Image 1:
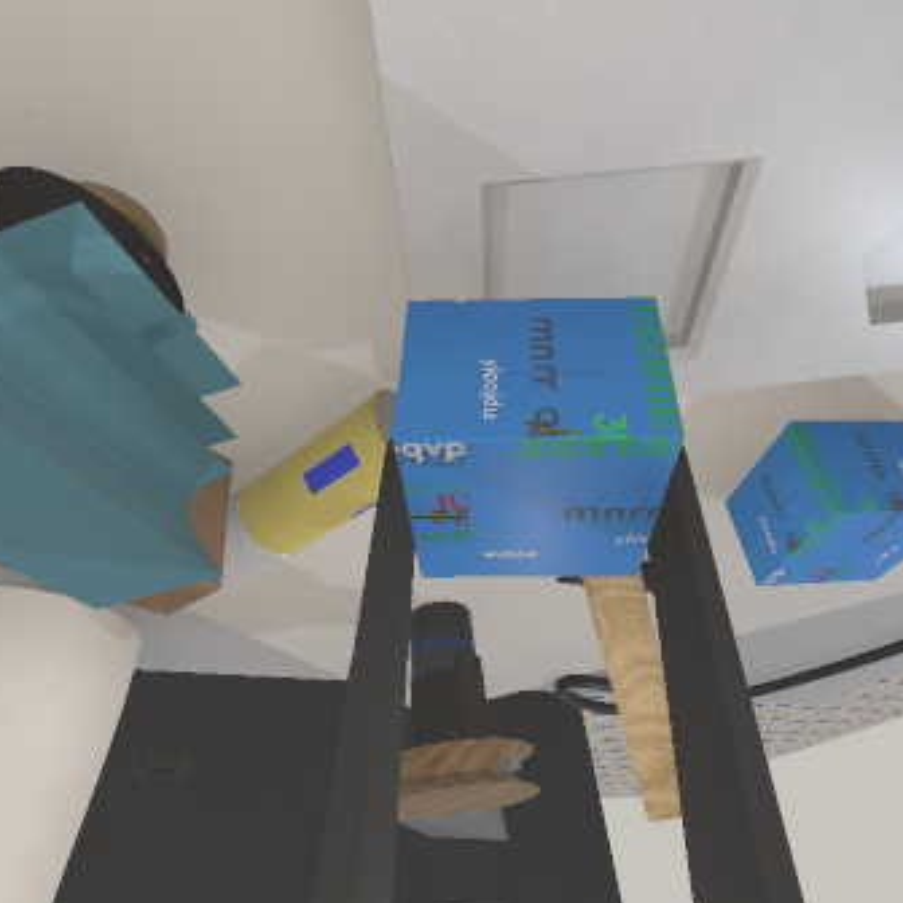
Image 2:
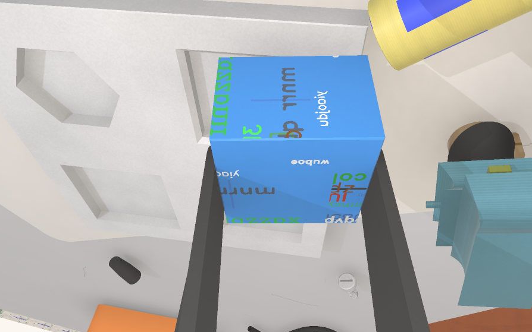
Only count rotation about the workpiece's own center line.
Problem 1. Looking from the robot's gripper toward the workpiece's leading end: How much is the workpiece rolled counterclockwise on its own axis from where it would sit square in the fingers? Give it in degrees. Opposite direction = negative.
0.0

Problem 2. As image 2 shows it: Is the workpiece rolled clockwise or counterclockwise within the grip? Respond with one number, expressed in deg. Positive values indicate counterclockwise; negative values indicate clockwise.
0.0

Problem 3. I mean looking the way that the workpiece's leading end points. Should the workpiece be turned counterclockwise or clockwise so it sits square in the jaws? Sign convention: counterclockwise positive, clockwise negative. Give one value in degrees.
0.0
